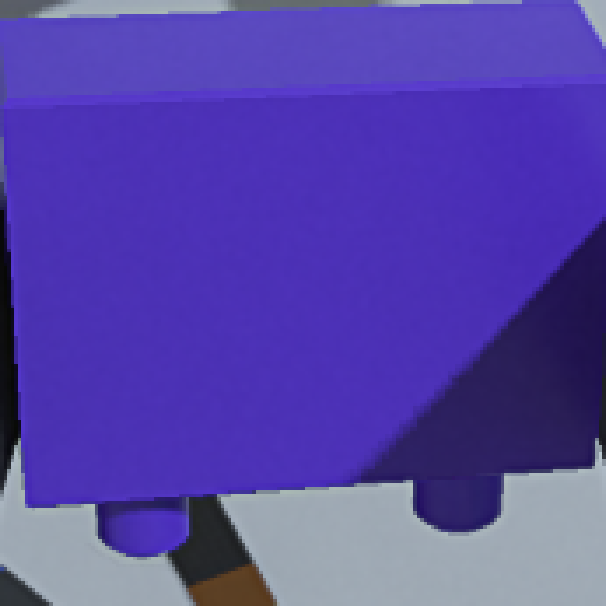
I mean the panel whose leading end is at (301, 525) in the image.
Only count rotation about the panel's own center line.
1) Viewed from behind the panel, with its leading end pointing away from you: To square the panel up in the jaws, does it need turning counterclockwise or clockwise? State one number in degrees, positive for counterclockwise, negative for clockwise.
-8.6
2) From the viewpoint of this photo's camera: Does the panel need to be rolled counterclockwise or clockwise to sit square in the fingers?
Clockwise
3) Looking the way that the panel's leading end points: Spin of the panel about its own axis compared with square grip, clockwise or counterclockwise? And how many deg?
8.6° counterclockwise
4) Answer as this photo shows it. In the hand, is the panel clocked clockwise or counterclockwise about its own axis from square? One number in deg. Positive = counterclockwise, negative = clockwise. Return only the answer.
8.6
